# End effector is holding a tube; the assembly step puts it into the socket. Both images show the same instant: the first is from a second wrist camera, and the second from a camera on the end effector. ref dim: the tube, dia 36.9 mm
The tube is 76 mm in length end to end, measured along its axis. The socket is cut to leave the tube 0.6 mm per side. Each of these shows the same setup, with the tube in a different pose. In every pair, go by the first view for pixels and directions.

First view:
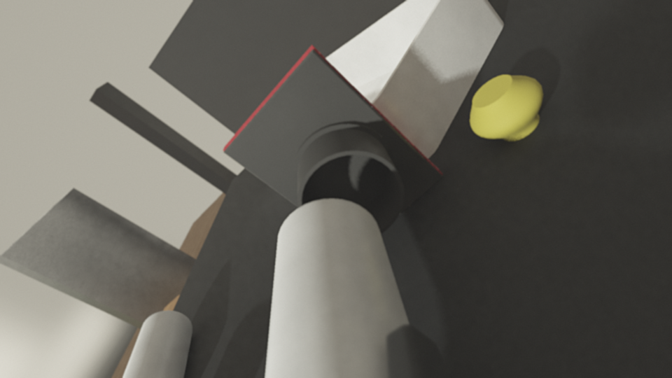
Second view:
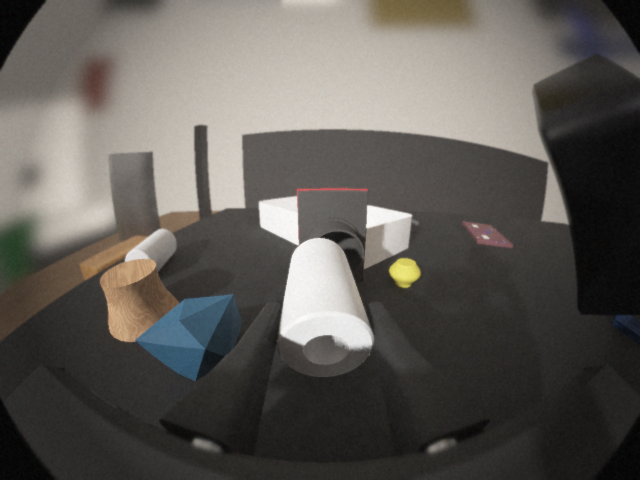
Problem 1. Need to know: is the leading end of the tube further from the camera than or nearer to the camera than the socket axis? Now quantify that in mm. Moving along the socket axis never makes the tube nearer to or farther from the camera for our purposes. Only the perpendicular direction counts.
8 mm further
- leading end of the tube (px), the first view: [329, 242]

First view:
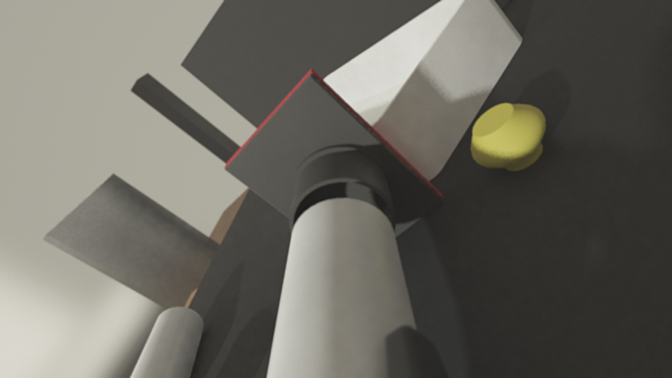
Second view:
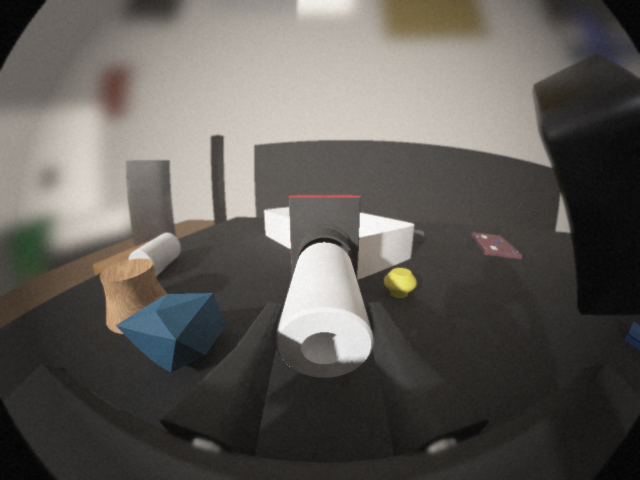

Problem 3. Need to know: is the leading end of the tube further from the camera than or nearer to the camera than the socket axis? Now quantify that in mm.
0 mm
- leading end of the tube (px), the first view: [343, 242]
